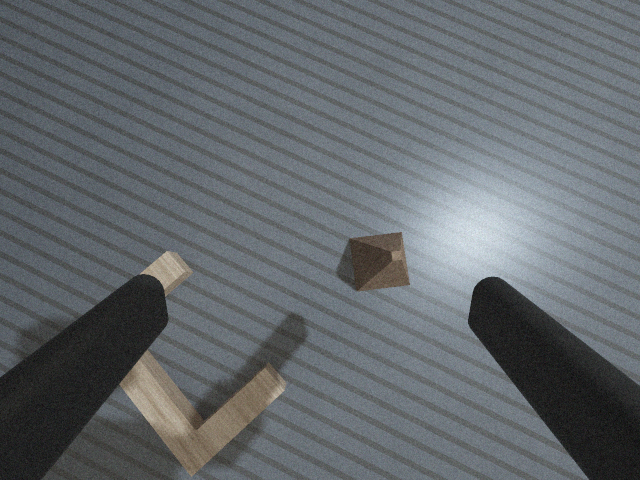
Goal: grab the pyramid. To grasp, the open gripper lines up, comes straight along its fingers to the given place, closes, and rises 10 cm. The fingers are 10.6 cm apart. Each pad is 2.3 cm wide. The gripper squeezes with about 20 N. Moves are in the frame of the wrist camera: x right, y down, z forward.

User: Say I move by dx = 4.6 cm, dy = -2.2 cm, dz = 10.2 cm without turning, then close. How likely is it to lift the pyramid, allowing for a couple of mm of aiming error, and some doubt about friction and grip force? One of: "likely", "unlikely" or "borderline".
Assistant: likely

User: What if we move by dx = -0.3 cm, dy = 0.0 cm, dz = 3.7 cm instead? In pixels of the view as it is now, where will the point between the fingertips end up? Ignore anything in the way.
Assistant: (313, 287)

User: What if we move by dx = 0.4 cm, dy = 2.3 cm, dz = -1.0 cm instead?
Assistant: (329, 379)

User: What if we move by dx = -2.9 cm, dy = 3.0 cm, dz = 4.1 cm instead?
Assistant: (258, 348)

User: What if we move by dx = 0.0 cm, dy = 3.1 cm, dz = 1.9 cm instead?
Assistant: (318, 367)

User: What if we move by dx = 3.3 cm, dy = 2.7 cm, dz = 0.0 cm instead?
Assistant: (410, 378)

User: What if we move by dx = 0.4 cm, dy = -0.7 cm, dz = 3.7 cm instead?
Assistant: (326, 271)

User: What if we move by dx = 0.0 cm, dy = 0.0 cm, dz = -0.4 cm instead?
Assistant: (318, 304)

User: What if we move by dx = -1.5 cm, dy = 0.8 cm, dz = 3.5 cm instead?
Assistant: (286, 304)
